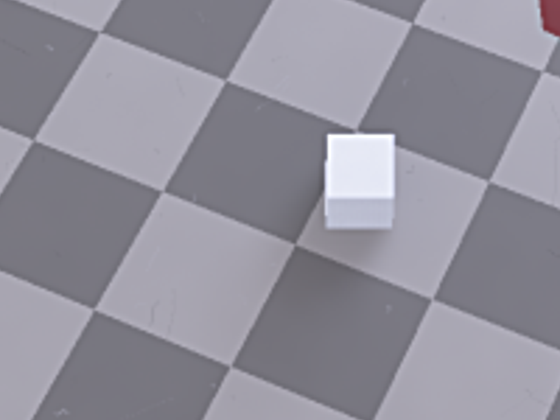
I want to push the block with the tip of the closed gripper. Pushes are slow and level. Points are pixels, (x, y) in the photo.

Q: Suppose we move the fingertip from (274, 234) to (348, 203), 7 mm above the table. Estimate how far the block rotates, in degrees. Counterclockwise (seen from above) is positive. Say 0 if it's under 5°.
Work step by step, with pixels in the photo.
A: In the photo, it goes mostly right.
The center of mass is at (359, 181). Projected to the push's height, it's at (359, 187).
The push's line passes below the center of mass.
Pushing right, below the center of mass, turns it counterclockwise.
Answer: 42
